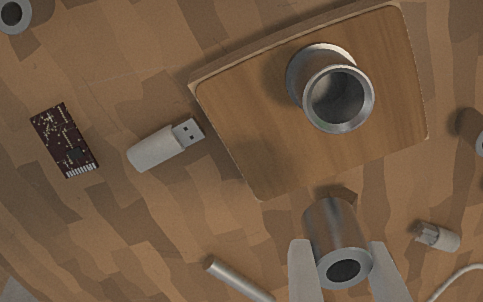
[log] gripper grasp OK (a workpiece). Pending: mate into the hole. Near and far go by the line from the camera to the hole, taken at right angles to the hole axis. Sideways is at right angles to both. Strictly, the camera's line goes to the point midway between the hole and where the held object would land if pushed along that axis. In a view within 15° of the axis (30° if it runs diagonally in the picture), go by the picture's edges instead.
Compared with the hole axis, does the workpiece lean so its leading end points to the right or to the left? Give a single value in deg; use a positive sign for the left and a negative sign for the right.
0
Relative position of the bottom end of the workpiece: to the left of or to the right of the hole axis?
left
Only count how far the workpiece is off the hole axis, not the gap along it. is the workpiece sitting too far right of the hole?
no
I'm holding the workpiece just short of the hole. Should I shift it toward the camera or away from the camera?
I should shift it toward the camera.
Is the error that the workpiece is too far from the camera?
Yes
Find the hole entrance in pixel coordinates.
[340, 100]
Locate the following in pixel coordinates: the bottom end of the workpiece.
[327, 219]
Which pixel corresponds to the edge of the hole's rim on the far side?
[350, 123]
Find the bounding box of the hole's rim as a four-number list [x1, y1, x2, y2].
[312, 73, 366, 126]
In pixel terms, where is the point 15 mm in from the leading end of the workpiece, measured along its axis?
[338, 252]
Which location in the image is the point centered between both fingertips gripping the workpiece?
[336, 247]
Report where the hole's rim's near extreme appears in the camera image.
[328, 76]
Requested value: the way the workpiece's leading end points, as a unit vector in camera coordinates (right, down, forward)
[0.05, -0.69, 0.73]
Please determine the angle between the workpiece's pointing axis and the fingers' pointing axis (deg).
0
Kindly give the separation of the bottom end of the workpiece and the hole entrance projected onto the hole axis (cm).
2.08
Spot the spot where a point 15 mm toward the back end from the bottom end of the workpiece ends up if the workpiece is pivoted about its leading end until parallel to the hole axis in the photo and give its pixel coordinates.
[338, 252]
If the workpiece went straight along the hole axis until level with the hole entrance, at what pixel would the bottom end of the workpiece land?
[315, 183]
